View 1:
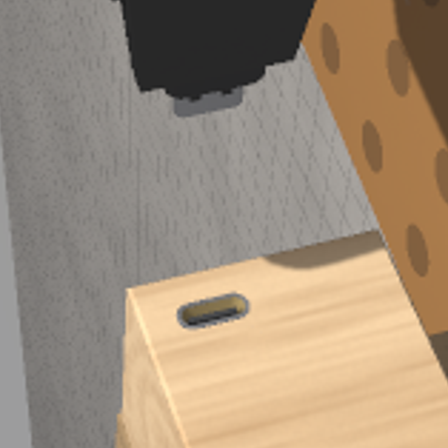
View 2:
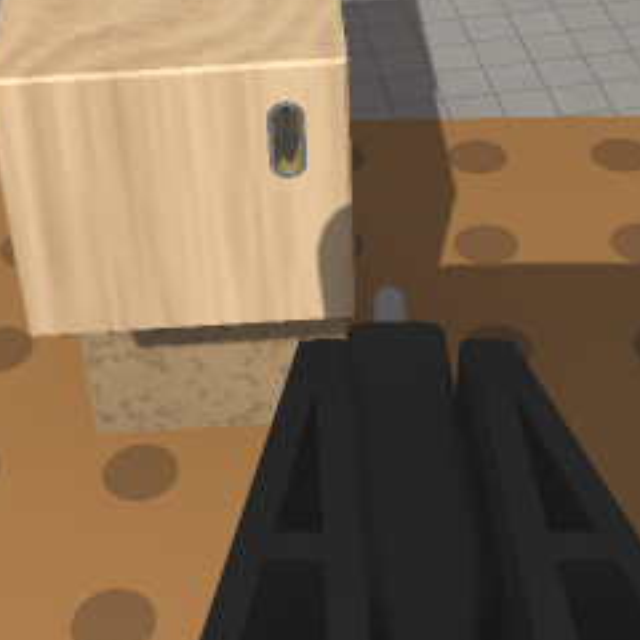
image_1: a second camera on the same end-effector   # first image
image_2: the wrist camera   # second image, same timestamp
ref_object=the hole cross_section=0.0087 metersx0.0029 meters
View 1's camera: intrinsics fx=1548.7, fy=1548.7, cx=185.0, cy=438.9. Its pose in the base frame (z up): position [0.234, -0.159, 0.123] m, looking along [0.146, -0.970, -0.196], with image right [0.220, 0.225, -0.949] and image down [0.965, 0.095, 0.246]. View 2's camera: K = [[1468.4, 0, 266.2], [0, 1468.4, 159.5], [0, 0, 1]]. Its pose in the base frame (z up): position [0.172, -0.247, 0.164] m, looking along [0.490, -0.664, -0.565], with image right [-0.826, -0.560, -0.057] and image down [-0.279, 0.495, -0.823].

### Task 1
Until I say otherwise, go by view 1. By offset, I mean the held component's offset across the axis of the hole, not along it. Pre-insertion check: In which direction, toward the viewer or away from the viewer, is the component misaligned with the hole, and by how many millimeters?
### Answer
Away from the viewer, 7.2 mm
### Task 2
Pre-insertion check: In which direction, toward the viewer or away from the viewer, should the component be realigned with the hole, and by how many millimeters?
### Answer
Toward the viewer, 7.2 mm
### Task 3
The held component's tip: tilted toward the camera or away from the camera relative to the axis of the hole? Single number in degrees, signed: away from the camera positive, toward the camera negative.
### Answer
3
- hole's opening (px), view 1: [213, 311]
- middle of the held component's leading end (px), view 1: [207, 105]
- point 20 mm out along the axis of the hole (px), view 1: [225, 217]
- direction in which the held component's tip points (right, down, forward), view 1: [0.01, 0.45, 0.89]
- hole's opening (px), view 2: [287, 140]
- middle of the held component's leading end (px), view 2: [387, 322]
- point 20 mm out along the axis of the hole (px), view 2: [294, 255]
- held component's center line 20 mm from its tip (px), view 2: [405, 475]
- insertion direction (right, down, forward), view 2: [-0.02, -0.56, 0.83]
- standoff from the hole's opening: 31.1 mm
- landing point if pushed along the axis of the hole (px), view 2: [360, 133]
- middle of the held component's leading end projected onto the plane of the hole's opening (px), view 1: [191, 263]
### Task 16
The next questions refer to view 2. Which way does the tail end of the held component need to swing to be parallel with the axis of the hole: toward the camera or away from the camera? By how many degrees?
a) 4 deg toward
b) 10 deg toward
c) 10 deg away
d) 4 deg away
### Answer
d
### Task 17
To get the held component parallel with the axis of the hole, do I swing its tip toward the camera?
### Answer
yes
